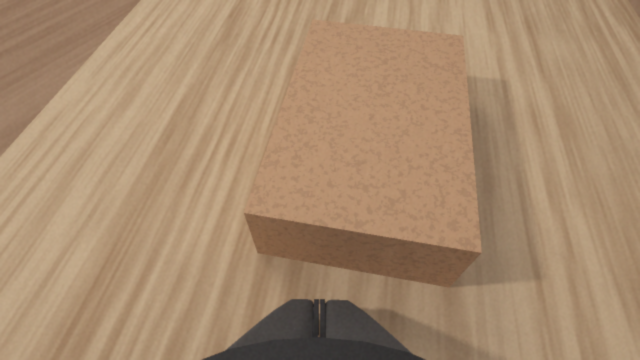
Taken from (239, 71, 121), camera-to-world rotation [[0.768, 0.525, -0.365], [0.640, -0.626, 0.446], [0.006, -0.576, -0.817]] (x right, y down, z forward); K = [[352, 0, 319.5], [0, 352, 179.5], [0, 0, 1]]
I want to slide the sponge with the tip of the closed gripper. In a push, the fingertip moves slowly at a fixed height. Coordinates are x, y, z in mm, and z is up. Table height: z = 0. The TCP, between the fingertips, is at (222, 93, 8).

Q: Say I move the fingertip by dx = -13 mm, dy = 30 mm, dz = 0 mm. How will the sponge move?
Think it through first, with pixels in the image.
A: The push goes from (319, 318) to (345, 226).
In the image, it goes mostly up.
The center of mass is at (370, 133). Projected to the push's height, it's at (368, 144).
The push's line passes through the center of mass.
Pushing up, through the center of mass, slides it with almost no turn.
Answer: It slides along with almost no turn.

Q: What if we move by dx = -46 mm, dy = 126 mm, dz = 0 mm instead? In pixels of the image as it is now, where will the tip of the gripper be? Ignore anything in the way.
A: (407, 63)

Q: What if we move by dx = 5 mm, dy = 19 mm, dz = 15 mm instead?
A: (375, 265)

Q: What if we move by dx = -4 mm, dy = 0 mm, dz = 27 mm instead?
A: (307, 280)
